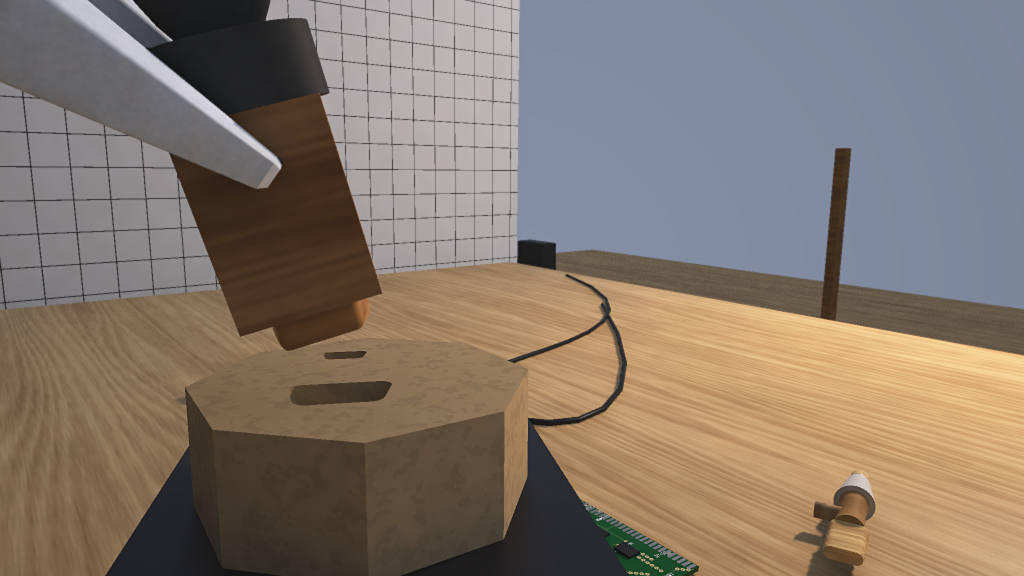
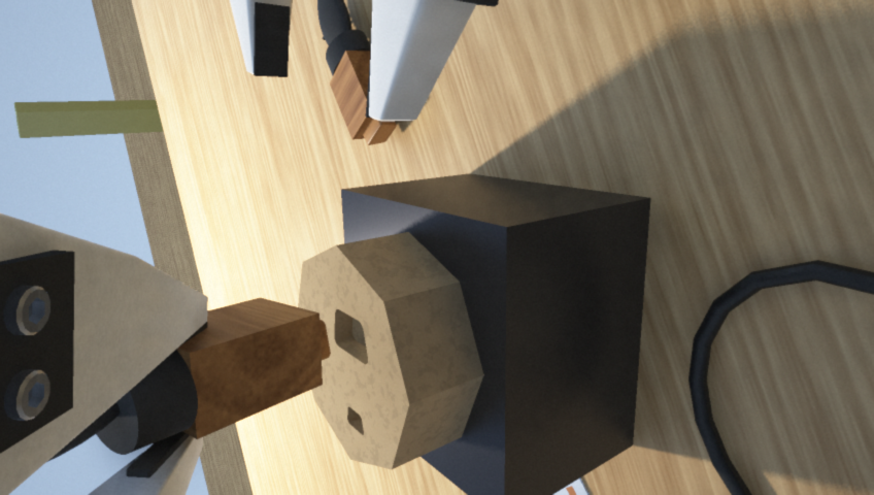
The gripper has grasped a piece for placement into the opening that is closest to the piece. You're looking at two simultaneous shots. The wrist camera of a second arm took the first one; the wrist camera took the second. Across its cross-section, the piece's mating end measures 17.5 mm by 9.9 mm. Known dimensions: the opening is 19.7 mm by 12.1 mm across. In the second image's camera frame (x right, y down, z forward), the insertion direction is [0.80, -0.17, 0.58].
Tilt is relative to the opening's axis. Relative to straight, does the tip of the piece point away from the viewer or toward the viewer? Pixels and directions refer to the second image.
away
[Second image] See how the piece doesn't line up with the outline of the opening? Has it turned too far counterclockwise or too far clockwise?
counterclockwise
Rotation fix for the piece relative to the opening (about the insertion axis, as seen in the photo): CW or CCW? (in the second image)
CW
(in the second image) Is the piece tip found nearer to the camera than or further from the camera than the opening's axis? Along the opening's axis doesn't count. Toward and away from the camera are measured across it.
Nearer
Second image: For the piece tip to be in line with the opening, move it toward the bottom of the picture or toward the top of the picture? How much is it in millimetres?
3 mm down
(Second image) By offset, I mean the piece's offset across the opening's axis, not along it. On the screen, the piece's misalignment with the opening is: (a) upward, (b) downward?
(a) upward
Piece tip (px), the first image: [324, 332]
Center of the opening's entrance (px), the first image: [339, 392]
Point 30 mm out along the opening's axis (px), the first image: [334, 234]
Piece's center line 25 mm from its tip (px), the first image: [277, 196]
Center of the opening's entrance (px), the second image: [349, 335]
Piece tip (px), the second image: [308, 333]
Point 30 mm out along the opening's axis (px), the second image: [243, 365]
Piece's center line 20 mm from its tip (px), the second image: [242, 355]
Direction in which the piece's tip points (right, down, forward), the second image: [0.61, -0.15, 0.78]
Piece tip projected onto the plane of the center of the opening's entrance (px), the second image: [352, 321]
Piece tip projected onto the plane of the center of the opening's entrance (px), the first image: [327, 401]
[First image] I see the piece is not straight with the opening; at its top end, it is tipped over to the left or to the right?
It is tipped to the left.
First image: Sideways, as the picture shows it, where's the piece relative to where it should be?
Too far left
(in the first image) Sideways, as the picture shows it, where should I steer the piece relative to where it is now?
Further right
